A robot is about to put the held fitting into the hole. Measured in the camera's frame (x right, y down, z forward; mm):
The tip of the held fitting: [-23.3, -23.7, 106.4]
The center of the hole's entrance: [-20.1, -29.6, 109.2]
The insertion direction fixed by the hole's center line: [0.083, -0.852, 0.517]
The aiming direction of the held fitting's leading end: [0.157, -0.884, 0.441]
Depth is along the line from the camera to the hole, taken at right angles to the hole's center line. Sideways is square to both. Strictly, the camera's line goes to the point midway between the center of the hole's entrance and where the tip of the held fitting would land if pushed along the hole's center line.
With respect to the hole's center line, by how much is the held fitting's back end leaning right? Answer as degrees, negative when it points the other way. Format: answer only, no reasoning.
-2

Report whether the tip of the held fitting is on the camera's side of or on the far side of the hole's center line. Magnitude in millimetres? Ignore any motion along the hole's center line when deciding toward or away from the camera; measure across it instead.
2 mm to the far side

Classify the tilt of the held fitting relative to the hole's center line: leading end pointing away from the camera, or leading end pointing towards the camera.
Towards
